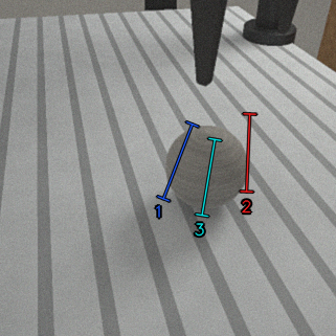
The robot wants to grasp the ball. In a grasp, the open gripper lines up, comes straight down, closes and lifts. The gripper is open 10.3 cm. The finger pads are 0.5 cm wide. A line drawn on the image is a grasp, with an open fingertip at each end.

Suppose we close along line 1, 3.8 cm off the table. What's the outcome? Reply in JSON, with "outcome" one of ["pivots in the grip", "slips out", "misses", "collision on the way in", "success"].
{"outcome": "slips out"}
